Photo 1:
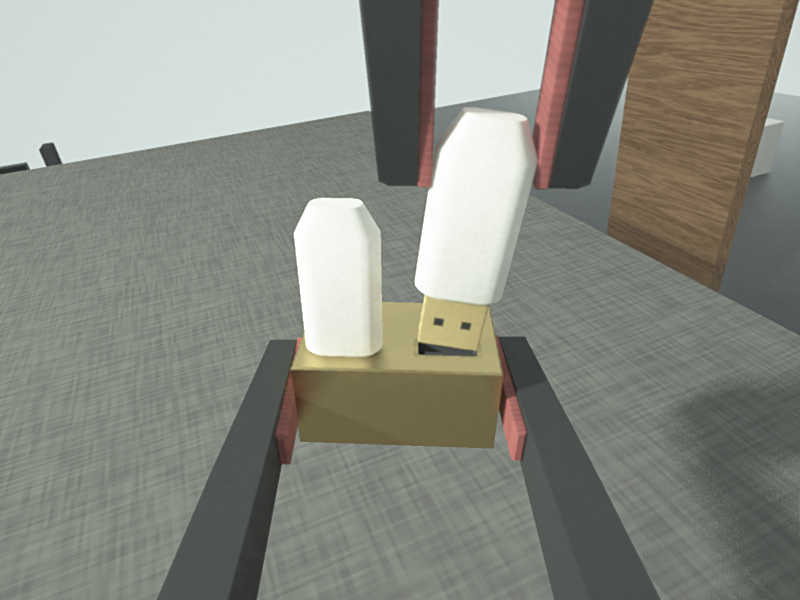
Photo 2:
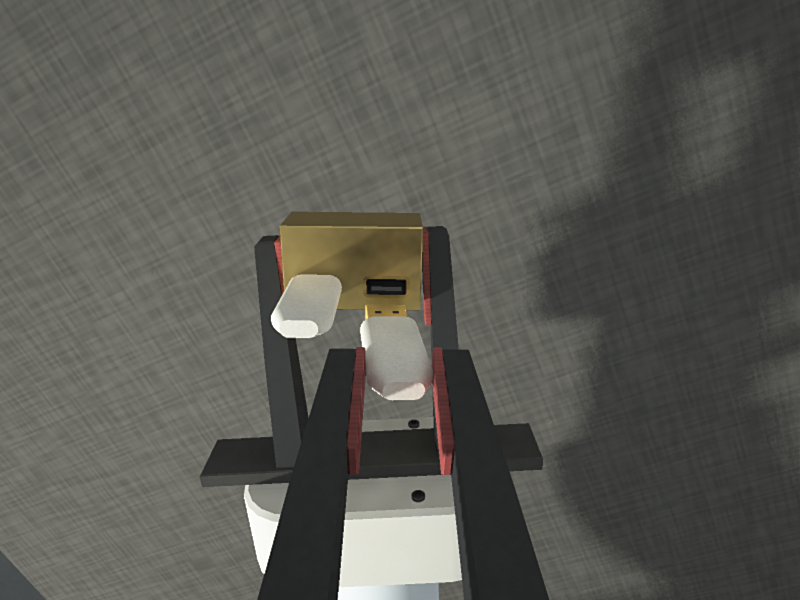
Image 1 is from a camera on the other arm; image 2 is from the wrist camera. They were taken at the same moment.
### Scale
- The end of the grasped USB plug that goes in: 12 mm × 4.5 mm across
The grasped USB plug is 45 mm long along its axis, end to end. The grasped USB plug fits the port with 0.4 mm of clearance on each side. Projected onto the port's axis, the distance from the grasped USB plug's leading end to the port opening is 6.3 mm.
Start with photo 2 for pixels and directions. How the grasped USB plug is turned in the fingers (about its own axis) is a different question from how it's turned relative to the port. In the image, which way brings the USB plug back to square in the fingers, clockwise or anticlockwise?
anticlockwise
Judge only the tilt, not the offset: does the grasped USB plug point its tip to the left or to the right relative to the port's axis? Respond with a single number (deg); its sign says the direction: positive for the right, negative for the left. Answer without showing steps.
-7
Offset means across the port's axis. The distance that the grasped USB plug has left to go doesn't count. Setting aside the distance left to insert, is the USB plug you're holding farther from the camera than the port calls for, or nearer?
Farther
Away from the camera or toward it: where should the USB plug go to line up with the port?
Toward it
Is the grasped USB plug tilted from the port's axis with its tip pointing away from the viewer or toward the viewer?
Toward
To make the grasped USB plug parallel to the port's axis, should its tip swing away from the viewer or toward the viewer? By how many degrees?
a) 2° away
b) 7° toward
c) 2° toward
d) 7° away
a
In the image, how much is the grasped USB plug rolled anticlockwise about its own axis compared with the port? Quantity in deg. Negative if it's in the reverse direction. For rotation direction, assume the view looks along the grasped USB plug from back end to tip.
-3
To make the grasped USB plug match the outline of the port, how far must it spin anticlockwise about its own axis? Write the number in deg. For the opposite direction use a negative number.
+3
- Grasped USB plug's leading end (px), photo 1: (447,340)
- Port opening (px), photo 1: (447,348)
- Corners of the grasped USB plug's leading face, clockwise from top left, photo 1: (419,329), (476,337), (477,351), (417,342)
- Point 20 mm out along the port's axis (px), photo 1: (452,266)
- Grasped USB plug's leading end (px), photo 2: (384,311)
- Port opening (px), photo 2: (386,286)
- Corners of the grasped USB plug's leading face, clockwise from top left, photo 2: (365,304), (404,304), (403,317), (365,317)
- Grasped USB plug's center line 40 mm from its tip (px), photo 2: (401,380)
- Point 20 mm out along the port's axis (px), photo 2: (385,310)
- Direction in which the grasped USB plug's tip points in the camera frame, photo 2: [-0.13, -0.40, 0.91]
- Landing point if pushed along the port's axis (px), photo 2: (384,303)
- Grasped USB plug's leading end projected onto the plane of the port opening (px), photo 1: (446,364)
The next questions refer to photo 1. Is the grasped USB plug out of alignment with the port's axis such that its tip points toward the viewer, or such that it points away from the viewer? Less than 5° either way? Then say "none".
none
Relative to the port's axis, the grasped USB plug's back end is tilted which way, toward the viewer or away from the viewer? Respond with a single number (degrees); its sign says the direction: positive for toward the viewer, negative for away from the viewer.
+2
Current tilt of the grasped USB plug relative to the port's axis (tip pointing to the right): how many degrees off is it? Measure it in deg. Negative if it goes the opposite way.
-7
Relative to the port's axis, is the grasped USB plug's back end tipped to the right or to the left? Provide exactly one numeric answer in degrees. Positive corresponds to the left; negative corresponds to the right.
-7
